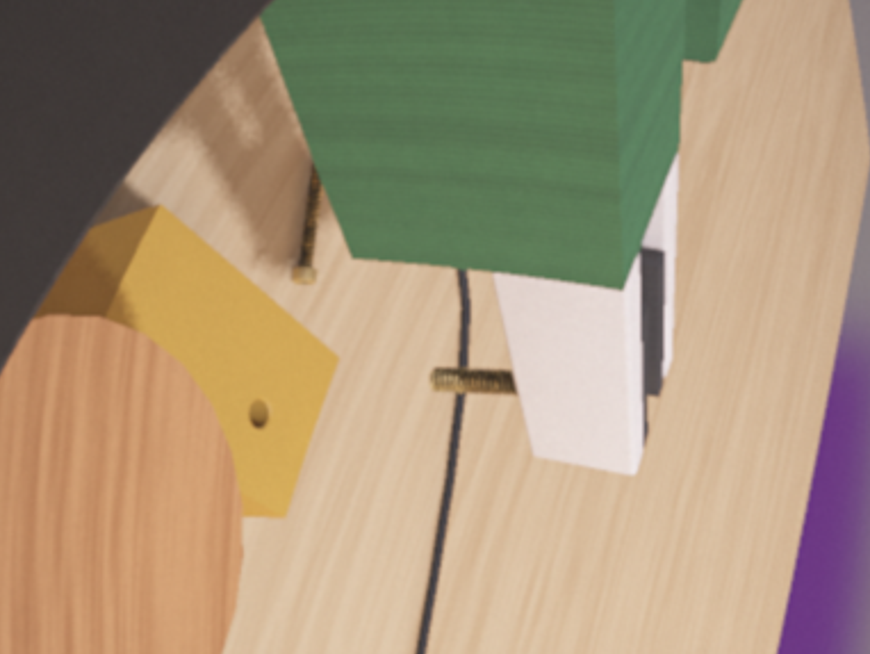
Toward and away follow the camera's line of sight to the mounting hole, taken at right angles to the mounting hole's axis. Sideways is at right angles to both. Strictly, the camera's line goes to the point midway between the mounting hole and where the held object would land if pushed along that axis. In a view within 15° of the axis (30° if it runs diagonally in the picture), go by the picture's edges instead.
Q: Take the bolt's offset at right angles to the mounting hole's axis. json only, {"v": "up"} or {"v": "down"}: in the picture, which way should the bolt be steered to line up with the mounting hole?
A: {"v": "down"}

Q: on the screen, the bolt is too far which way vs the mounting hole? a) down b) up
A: b

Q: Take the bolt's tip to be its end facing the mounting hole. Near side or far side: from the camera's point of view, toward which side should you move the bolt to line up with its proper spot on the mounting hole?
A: Far side

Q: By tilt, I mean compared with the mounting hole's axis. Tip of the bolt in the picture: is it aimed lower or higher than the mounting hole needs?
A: higher

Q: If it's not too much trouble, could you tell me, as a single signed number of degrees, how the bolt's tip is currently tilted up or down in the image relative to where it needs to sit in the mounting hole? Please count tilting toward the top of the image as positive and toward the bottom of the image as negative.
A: +3.3°

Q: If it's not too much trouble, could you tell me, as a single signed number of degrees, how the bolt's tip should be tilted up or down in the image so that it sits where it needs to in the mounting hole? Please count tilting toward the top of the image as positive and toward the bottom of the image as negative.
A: -3.3°
